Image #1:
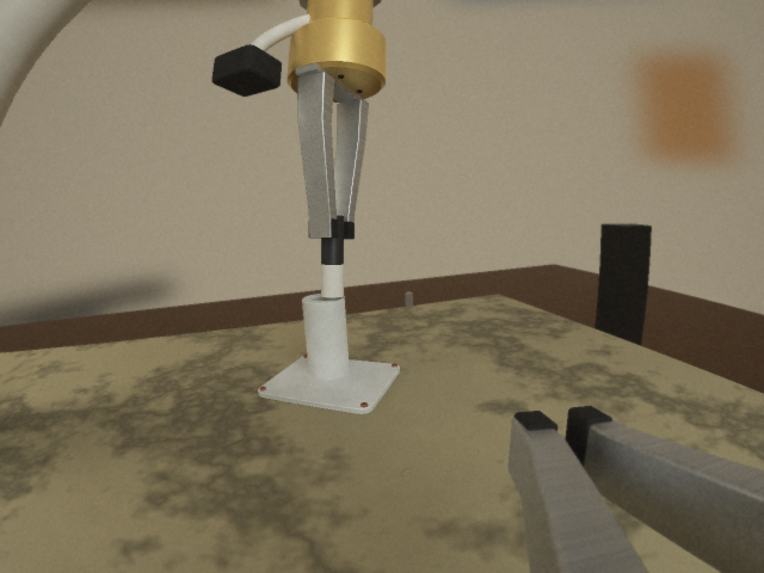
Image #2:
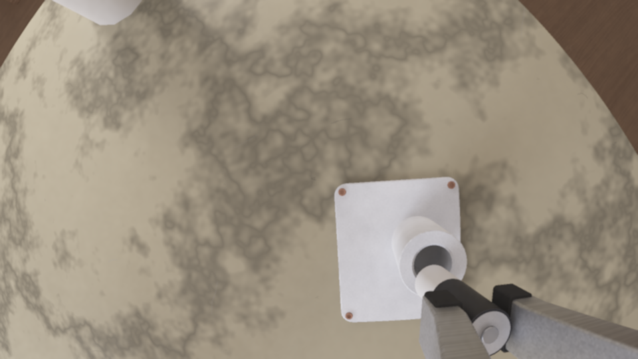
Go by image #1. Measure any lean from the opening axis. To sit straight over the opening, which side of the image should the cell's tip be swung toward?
Right
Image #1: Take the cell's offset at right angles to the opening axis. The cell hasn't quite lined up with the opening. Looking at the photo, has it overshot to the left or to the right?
It has overshot to the right.
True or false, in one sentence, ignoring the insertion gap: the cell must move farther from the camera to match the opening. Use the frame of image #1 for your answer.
True, it must move farther from the camera.
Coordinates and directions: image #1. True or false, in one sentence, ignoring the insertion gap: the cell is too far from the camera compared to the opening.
False, it is not too far from the camera.
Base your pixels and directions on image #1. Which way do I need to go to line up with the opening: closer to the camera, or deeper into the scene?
Deeper into the scene.
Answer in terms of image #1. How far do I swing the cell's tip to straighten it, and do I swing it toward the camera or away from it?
7°, away from the camera
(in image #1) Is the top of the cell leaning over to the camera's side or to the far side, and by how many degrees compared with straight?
To the far side, 7 degrees.
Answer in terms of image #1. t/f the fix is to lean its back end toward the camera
true
